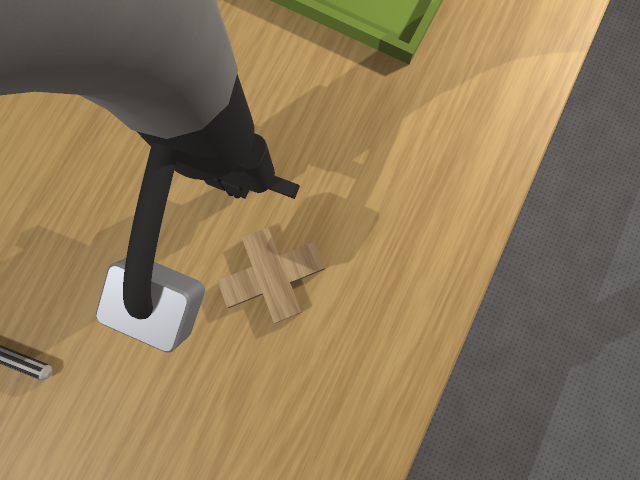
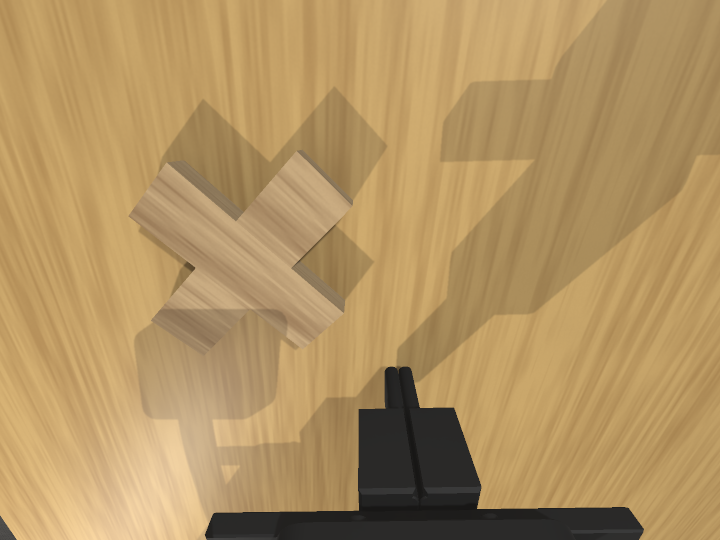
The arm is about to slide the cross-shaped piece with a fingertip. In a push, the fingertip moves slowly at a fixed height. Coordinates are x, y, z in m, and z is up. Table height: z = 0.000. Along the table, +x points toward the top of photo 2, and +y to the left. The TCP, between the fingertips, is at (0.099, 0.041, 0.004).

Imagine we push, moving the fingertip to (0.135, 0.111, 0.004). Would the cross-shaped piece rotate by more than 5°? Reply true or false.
true

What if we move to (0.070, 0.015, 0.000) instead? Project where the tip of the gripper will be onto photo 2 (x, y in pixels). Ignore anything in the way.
(447, 423)

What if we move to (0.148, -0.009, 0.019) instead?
(560, 305)
